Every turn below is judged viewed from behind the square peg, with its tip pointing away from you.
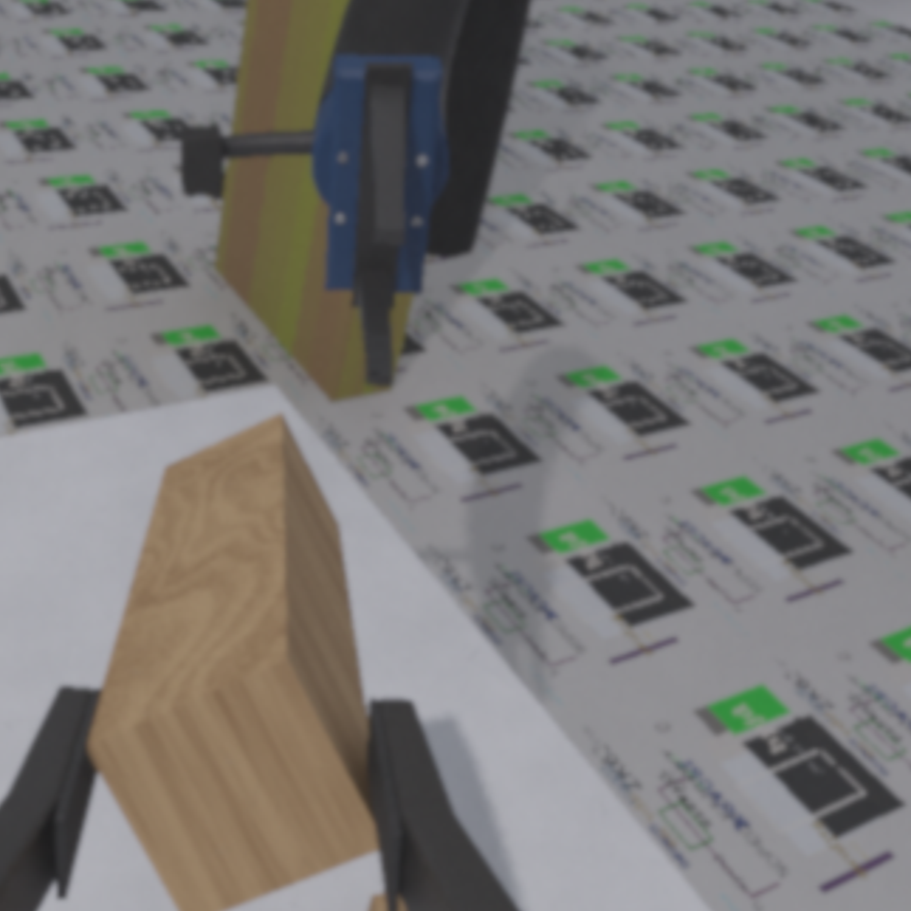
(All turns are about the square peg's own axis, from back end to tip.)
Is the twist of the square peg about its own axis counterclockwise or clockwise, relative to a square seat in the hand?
Counterclockwise
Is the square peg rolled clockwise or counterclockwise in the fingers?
Counterclockwise
